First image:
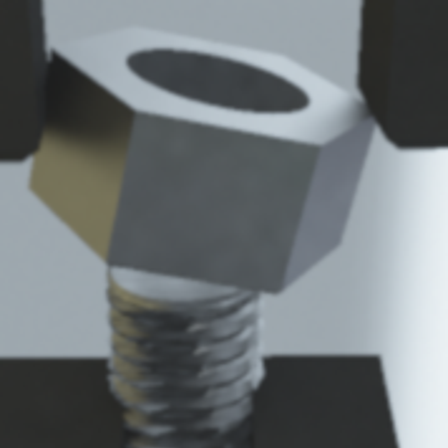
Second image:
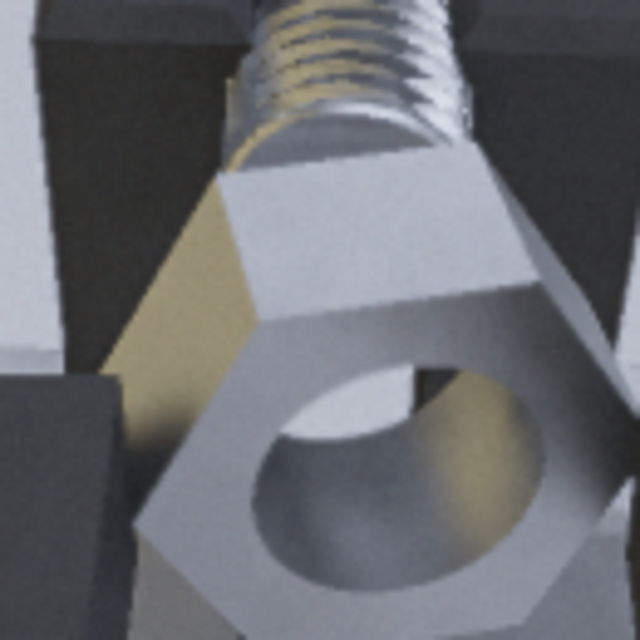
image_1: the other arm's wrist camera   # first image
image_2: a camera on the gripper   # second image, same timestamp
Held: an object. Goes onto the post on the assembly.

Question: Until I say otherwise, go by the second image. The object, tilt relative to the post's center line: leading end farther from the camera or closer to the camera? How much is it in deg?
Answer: farther, 1°
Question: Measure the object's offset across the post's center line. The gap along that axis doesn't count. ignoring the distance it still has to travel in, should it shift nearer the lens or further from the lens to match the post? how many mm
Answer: nearer the lens, 3.0 mm
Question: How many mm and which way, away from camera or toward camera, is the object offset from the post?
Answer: 3.0 mm away from the camera.
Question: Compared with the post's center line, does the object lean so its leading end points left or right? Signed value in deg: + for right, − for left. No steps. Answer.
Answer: -13
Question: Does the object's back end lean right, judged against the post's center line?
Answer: yes
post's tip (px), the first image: (184, 266)
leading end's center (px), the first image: (186, 220)
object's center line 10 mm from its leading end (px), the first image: (217, 82)
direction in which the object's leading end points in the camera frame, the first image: [-0.21, 0.87, 0.44]
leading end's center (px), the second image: (347, 332)
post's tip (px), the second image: (346, 211)
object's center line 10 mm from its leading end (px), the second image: (399, 480)
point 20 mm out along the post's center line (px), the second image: (340, 517)
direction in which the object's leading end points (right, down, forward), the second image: [-0.23, -0.60, 0.77]
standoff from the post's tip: 5.0 mm
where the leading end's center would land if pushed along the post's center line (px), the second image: (349, 264)
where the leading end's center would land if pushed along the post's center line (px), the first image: (187, 285)
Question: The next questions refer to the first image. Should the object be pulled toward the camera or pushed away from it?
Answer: pushed
